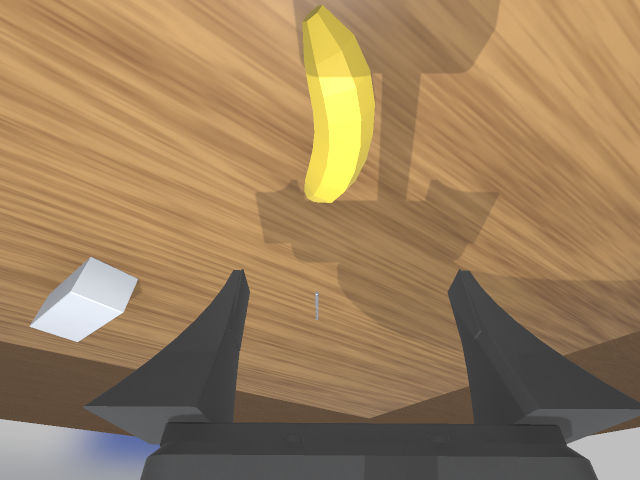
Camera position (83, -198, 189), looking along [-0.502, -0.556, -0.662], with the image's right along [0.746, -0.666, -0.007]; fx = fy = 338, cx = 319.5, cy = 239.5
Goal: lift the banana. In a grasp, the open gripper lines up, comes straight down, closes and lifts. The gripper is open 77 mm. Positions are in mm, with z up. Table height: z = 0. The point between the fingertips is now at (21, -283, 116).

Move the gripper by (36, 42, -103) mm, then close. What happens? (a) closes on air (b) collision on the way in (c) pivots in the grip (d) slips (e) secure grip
d
